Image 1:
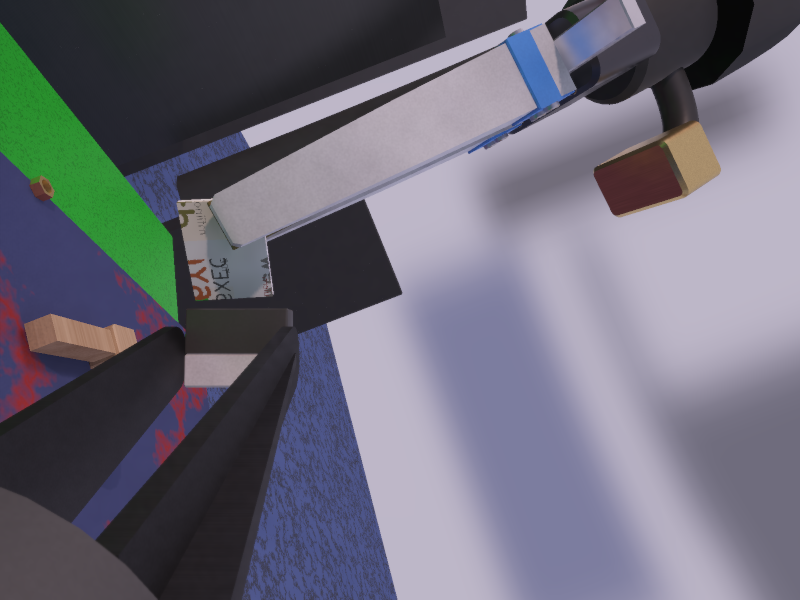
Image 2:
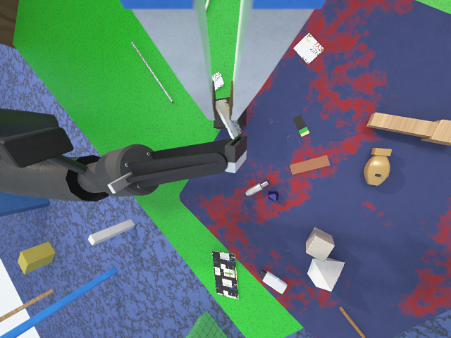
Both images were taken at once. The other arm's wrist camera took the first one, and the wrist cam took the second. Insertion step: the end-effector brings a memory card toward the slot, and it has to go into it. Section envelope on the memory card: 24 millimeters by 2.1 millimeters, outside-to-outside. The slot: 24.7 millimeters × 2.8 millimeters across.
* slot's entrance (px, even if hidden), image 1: (240, 309)
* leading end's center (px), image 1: (234, 297)
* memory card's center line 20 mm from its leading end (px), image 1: (225, 237)
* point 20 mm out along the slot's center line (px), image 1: (241, 246)
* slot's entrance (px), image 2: (236, 140)
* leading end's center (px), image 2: (237, 135)
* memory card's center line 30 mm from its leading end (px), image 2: (220, 103)
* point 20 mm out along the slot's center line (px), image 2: (237, 116)
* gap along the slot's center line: 3.7 mm
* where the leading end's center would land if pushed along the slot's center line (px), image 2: (237, 139)
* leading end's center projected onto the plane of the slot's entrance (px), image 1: (234, 309)
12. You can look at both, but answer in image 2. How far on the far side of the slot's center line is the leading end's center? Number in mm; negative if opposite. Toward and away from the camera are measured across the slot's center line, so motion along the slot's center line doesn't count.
1.7
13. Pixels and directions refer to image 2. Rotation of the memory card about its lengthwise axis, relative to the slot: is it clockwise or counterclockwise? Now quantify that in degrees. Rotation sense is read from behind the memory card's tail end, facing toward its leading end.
counterclockwise, 4 deg
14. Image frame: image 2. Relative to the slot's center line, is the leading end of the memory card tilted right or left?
right
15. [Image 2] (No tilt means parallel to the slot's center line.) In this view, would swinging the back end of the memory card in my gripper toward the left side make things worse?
Yes
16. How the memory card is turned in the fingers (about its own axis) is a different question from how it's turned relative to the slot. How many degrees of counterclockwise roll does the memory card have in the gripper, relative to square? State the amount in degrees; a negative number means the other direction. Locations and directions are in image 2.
-24
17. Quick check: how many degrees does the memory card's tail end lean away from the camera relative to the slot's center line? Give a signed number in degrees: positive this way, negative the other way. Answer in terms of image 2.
13
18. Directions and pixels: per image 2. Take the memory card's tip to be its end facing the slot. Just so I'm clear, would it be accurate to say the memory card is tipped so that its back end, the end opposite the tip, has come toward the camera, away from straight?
No
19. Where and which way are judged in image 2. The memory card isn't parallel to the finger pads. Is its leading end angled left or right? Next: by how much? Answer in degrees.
right, 29 deg
